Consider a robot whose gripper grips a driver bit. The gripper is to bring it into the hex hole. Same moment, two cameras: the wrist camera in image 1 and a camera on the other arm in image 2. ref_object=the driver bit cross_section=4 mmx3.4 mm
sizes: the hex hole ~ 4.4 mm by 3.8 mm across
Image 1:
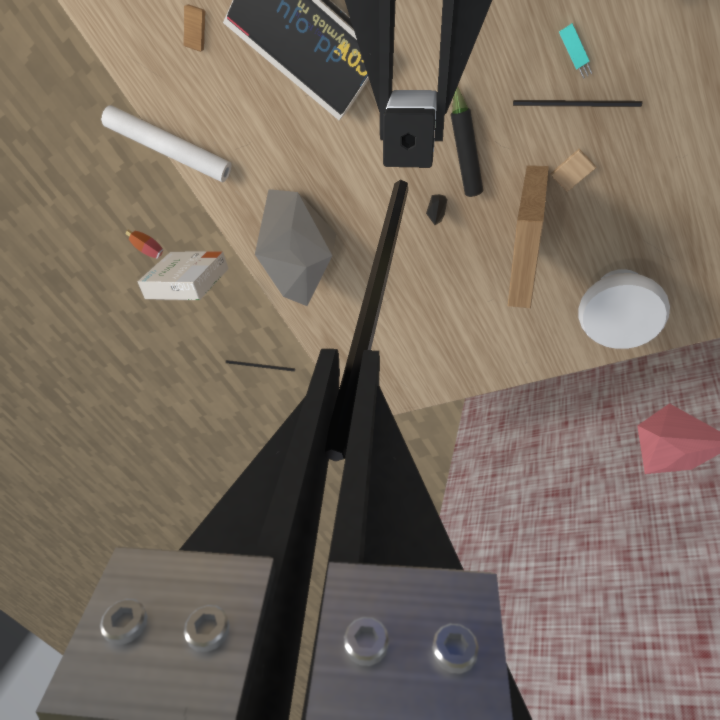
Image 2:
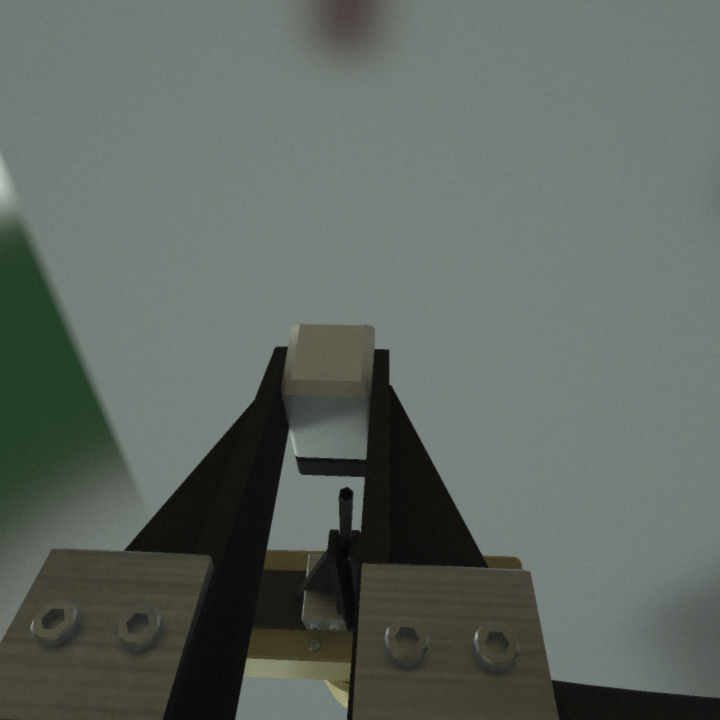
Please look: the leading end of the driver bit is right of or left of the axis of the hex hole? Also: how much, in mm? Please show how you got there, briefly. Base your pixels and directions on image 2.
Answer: Tip at (346, 494), hex hole at (338, 443)
Gap along the axis ≈ 28.6 mm
Pushed straight in, it lands at (340, 432)
Its miss has a component of 3.2 px right
Scale that way ≈ 4.85 px/mm
Offset = 3.2 / 4.85 = 0.7 mm
Final answer: 0.7 mm right
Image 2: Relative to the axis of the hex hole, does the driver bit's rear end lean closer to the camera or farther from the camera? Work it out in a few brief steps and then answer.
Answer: Tip at (346, 494)
50 mm back along its center line: (345, 536)
If it were straight, that would be at (352, 564)
The difference has a component of 28.3 px farther from the camera
At about 3.09 px/mm, that's 28.3 / 3.09 = 9.2 mm
Its rear end leans asin(9.2 / 50) = 11° that way, so its tip points closer to the camera
Final answer: farther
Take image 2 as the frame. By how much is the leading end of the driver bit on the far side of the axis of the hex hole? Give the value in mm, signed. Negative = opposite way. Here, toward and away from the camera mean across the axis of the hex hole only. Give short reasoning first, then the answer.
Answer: Image 2: tip at (346, 494), hex hole at (338, 443)
Image 1: tip at (401, 185), hex hole at (408, 141)
Let g be the gap along the axis, d the offset away from image 2's camera, and s the offset to the right in image 2
s ≈ 0.7 mm
In image 2 it looks 12.6 mm out along the axis: 0.51 g - 0.86 d = 12.6
In image 1 it looks 10.6 mm out along the axis: 0.29 g + 0.96 d - 0.03 s = 10.6
Solving: g = 28.7 mm, d = 2.4 mm
Final answer: 2.4
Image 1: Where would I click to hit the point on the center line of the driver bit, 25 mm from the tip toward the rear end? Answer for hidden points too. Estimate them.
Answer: (386, 245)
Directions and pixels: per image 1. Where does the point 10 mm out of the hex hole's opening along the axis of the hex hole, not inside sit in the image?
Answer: (405, 152)
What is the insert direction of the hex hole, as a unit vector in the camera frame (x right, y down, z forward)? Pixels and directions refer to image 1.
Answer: [0.13, -0.60, 0.79]
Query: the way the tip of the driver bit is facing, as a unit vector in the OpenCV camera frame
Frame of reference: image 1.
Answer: [0.18, -0.73, 0.66]
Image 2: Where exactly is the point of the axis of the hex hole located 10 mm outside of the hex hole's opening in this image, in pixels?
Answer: (340, 466)
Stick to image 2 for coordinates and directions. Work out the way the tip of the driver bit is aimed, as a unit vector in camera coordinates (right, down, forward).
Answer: [0.02, -0.48, -0.88]
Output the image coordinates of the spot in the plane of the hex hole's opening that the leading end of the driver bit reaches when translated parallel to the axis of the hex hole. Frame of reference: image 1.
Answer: (408, 149)
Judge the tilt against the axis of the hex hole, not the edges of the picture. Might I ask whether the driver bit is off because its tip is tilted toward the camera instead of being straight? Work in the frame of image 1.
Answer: Yes
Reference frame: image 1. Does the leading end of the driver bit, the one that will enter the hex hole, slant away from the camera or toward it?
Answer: toward
